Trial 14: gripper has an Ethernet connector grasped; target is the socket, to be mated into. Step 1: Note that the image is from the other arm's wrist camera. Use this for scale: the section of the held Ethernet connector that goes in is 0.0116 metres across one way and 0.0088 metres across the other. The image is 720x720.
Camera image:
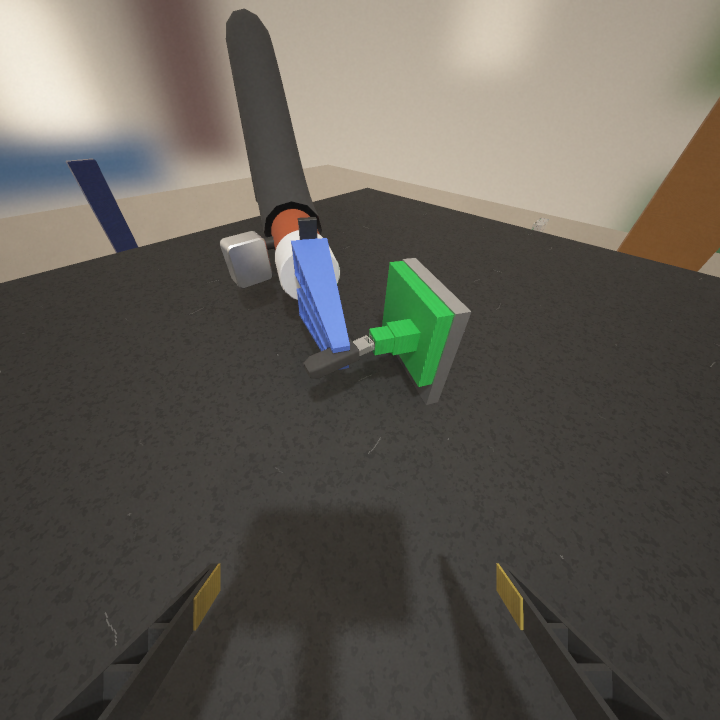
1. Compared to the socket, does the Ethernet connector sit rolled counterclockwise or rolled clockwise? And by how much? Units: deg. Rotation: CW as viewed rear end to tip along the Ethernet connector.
Unclear from this view: somewhere between 26 degrees clockwise and 7 degrees counterclockwise. I'd look again from closer, or from another side.

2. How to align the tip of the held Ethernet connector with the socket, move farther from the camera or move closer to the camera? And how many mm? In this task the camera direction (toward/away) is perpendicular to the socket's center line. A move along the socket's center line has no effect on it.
Unclear from this view: probably between 3.0 mm closer and 9.0 mm farther. I'd look again from closer, or from another side.

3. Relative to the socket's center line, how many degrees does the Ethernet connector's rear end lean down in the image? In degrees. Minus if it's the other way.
13

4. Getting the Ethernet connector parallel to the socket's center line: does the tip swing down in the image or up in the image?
Down

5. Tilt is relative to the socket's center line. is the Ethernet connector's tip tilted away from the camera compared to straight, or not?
yes
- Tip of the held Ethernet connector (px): (370, 342)
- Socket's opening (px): (372, 342)
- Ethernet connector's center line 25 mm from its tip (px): (343, 354)
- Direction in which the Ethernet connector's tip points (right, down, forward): [0.86, -0.40, 0.32]
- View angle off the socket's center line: 72 degrees
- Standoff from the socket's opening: 2.7 mm
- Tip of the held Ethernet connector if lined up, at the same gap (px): (369, 342)
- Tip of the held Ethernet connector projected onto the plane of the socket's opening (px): (373, 341)
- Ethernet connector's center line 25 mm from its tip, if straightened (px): (341, 347)
